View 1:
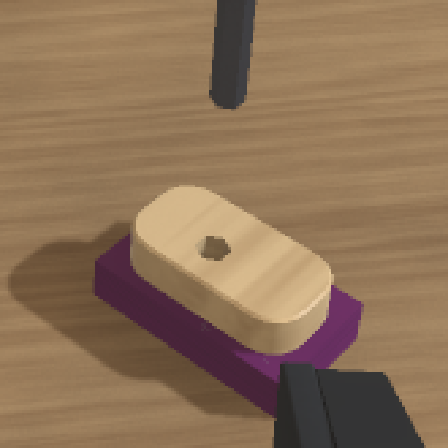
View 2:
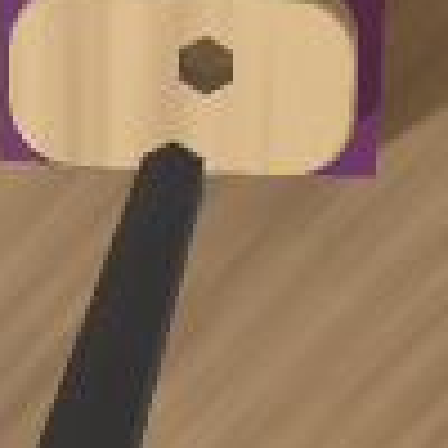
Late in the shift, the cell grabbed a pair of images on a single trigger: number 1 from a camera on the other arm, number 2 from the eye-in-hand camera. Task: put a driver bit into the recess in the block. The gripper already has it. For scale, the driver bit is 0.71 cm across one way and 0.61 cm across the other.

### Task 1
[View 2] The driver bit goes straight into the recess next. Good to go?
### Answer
Yes. It's lined up and straight, so guide it straight in.
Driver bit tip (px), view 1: (227, 99)
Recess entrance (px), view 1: (213, 248)
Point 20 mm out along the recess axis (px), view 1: (220, 176)
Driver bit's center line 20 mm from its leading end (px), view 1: (235, 16)
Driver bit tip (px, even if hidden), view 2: (173, 172)
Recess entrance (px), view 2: (205, 65)
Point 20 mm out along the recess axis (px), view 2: (190, 114)
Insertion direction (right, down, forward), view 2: [0.03, -0.27, 0.96]
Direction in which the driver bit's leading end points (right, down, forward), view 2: [0.03, -0.27, 0.96]
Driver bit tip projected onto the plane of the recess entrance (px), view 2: (205, 65)
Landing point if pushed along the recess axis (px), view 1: (213, 248)
